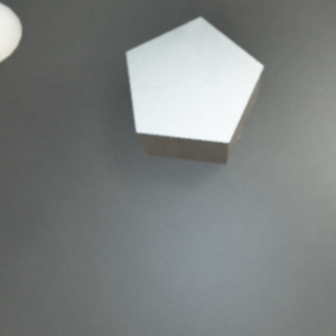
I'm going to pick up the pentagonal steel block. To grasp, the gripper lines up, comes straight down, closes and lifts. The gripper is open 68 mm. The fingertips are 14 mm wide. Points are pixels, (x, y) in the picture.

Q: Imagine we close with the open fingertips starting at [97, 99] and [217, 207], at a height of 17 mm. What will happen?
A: It slips out as the fingers close.
